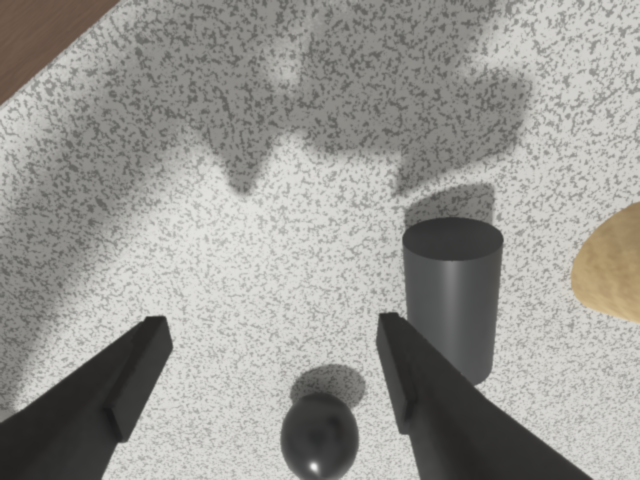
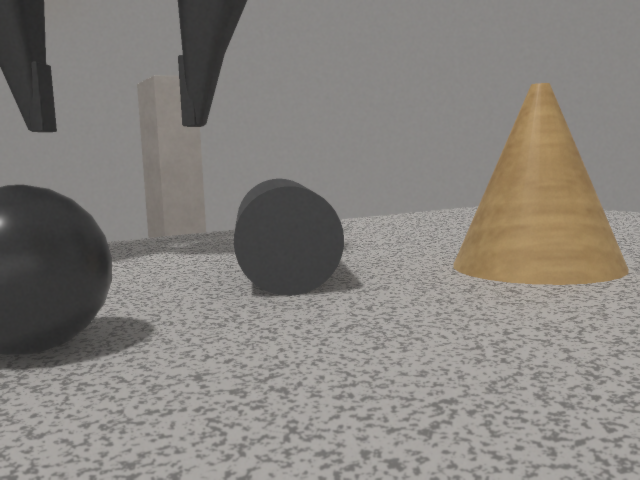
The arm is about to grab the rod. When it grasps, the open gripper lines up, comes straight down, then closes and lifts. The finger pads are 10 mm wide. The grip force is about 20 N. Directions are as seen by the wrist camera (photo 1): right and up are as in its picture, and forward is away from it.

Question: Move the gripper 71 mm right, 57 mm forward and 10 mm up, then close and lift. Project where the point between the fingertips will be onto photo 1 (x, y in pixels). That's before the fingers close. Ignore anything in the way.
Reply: (437, 276)

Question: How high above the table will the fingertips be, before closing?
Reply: 13 mm

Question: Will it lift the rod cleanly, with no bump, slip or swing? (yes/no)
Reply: yes
